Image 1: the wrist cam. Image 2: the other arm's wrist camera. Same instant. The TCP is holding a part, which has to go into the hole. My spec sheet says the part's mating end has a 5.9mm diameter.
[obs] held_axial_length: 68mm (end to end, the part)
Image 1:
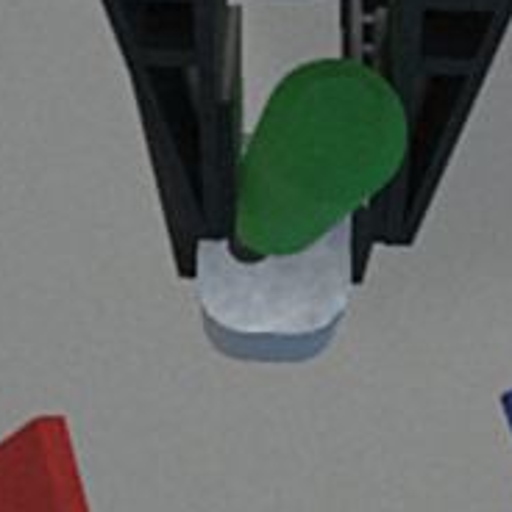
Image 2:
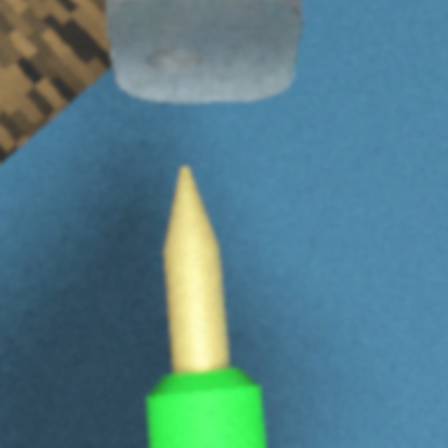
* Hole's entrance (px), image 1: (249, 242)
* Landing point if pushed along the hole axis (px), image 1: (258, 252)
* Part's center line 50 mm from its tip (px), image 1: (309, 164)

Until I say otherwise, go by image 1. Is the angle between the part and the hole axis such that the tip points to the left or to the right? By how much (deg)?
Left, 5°
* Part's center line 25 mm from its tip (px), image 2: (204, 407)
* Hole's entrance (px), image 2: (173, 60)

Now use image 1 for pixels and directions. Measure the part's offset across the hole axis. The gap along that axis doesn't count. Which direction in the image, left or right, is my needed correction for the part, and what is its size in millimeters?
Left, 1.2 mm
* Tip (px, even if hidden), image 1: (259, 229)

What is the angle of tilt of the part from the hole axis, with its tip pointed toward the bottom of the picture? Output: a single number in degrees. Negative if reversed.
-8
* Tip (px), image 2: (184, 167)
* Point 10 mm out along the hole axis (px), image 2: (173, 144)

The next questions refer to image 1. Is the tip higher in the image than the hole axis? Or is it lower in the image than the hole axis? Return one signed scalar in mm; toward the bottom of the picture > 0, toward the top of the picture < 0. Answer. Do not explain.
1.5

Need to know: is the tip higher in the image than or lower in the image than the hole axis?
Lower
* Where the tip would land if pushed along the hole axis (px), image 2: (184, 65)

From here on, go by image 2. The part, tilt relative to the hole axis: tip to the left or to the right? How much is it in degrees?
Left, 5°
